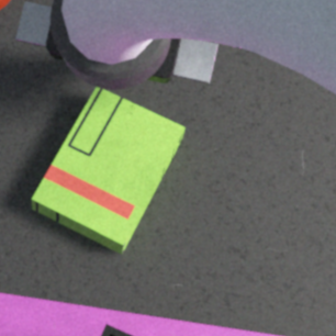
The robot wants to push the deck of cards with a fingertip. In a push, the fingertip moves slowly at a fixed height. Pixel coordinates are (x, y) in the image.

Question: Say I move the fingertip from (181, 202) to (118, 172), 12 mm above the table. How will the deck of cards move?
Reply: It slides along with almost no turn.
